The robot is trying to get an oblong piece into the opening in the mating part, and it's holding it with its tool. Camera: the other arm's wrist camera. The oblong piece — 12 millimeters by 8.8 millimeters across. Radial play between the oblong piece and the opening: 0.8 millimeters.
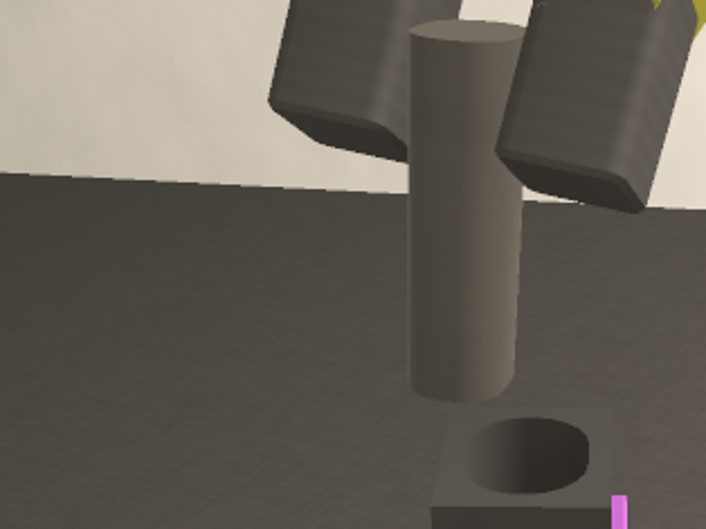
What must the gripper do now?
Tilt the oblong piece's back end 4.8 degrees to the left and 3.2 degrees nearer to the camera, pivoting on its tip. Roll it 10.5 degrees anticlockwise, as seen from its back end. Move the oblong piece 5.4 mm to the right and 13.1 mm nearer to the camera. Then slide it straight in.
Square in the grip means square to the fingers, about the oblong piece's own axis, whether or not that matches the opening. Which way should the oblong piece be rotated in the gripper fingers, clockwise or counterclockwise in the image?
Clockwise
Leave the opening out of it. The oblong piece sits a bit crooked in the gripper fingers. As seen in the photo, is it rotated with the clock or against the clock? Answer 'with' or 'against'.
against
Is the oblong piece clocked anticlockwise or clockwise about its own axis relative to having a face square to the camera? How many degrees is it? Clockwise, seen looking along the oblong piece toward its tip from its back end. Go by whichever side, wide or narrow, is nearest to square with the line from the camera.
15.6 degrees clockwise
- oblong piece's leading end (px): (461, 377)
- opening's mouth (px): (526, 454)
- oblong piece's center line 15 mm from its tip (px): (466, 208)
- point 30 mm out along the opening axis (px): (515, 64)
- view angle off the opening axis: 62.3 degrees
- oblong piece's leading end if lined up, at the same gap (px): (526, 441)
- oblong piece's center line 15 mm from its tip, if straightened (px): (451, 211)
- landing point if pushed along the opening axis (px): (462, 389)
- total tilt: 5.8 degrees
